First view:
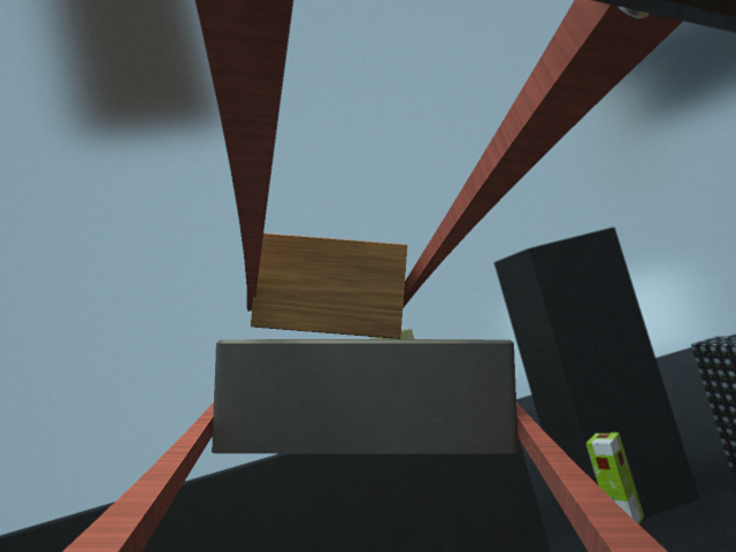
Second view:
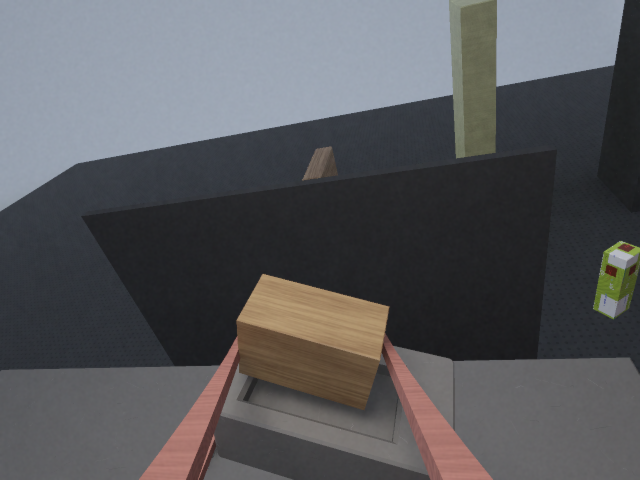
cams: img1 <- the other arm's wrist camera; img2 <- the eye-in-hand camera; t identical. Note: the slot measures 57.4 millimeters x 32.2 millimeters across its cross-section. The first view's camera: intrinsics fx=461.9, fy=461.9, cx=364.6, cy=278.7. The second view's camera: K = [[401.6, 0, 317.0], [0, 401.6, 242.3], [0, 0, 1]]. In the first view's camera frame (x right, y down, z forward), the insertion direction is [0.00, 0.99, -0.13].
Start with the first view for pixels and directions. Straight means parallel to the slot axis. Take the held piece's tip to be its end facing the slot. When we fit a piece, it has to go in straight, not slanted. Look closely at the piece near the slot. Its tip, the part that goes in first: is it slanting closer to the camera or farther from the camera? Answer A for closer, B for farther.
B
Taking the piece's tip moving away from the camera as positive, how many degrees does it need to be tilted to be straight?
-3°
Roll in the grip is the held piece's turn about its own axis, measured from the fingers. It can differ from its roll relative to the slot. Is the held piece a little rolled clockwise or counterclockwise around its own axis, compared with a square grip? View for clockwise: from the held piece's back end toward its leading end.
Clockwise
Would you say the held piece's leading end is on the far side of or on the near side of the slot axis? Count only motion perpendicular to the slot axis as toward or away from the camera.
Far side
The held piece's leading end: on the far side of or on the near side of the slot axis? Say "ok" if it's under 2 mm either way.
Far side
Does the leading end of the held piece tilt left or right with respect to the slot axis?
Left
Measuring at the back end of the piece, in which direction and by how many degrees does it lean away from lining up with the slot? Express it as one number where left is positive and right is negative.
-4°
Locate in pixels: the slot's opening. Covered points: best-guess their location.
x=350, y=339
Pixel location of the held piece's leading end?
x=328, y=331
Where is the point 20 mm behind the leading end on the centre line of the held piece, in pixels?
x=332, y=276
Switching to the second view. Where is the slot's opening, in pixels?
x=325, y=381
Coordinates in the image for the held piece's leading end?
x=309, y=365
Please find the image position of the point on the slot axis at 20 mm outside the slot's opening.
x=328, y=347
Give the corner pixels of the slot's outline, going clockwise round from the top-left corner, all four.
x=272, y=335, x=402, y=366, x=393, y=438, x=242, y=397
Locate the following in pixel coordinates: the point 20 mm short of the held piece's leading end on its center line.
x=313, y=333
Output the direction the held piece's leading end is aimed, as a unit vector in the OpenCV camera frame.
[-0.09, 0.78, 0.62]
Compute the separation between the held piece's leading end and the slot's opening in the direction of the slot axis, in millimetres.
3
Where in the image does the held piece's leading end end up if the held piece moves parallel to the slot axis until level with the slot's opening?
x=308, y=369
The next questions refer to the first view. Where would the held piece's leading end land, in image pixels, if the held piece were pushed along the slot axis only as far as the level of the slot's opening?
x=328, y=339
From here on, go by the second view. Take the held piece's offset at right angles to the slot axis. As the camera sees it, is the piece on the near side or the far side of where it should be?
the far side
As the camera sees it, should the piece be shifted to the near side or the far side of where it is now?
the near side
